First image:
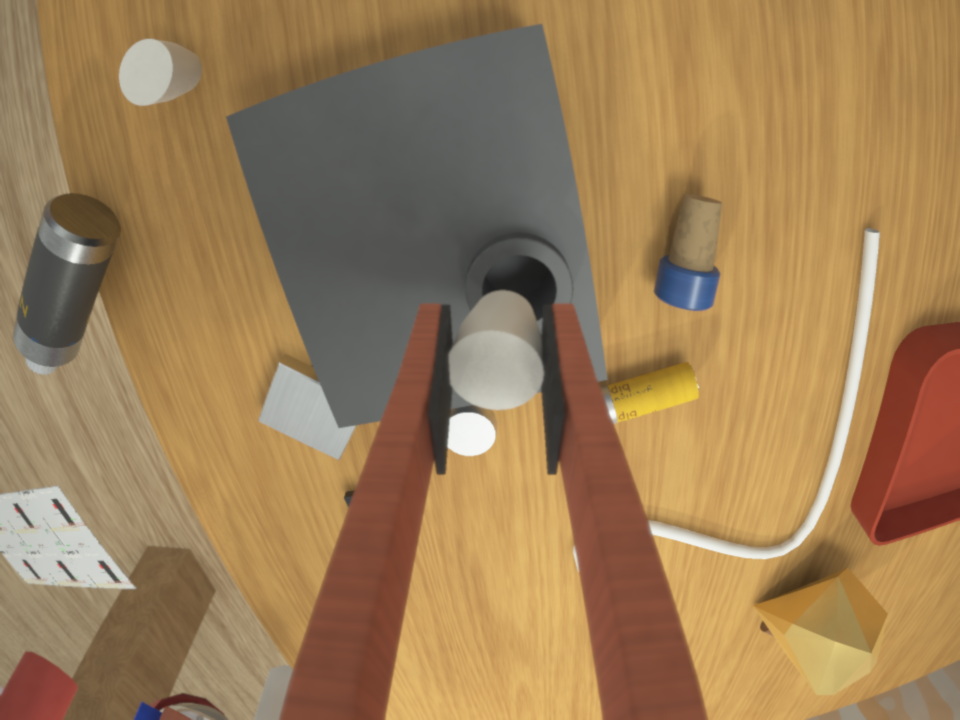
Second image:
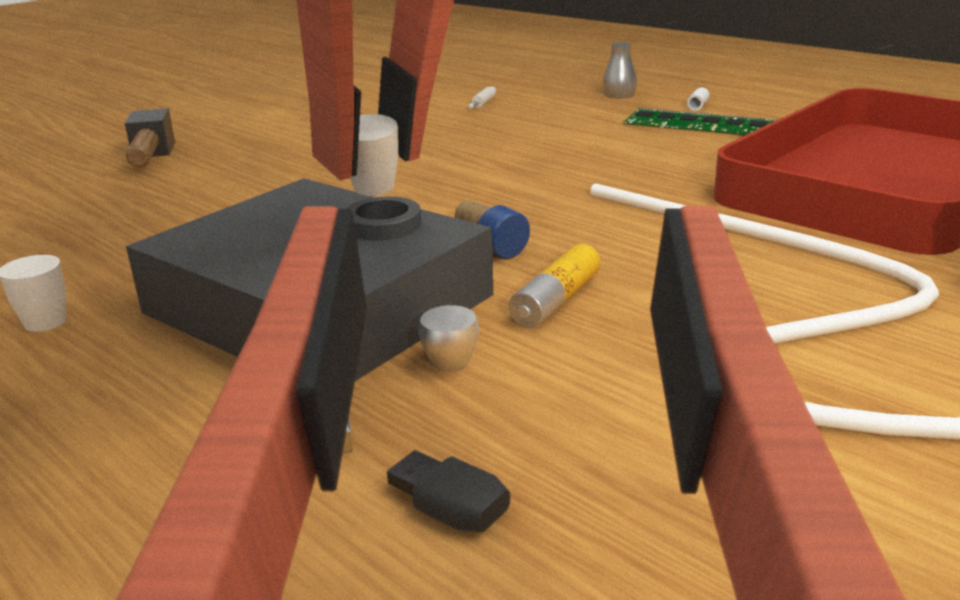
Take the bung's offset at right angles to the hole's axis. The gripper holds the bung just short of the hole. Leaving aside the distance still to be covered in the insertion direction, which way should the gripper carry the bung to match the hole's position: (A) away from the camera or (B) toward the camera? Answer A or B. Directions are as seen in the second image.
A
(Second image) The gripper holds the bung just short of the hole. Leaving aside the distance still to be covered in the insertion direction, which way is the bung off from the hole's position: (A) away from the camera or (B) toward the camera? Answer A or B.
B
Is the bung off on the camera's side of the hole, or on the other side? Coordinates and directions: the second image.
the camera's side
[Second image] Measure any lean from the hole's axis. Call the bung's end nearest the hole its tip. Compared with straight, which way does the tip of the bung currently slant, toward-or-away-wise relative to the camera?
Away from the camera
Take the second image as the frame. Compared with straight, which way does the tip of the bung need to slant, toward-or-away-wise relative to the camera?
Toward the camera
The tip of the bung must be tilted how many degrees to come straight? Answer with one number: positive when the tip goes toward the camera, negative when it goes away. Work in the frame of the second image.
+9°
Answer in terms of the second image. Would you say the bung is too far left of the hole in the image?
Yes
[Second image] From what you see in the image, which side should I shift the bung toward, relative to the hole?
The right
